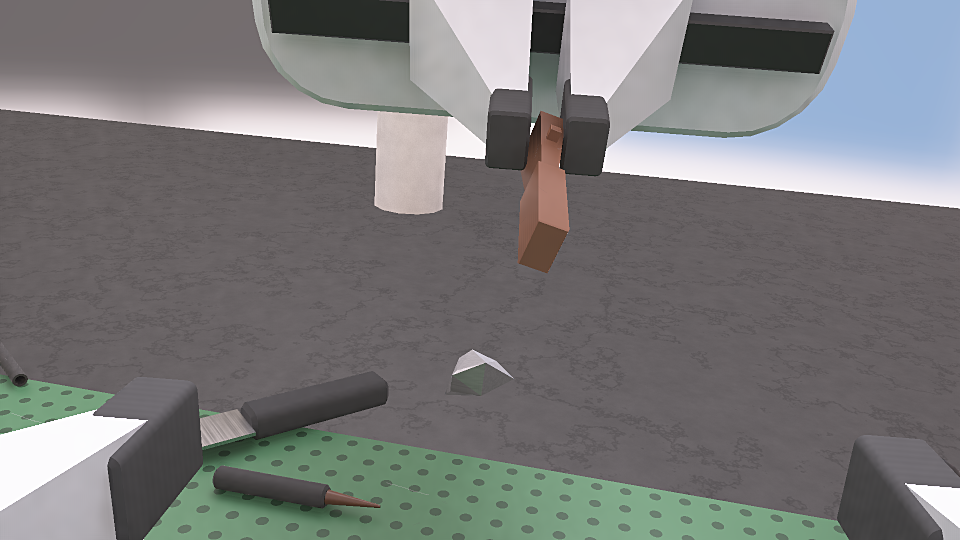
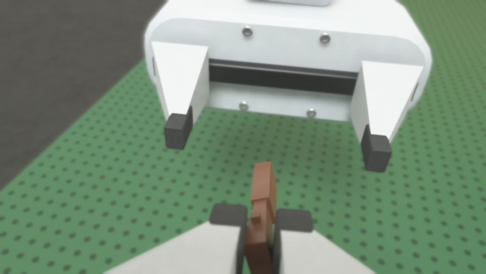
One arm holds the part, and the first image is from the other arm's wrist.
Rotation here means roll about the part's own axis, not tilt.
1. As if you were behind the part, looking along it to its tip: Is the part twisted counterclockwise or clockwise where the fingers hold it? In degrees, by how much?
Counterclockwise, 17 deg
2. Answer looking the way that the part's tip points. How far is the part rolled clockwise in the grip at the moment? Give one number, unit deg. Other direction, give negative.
-17
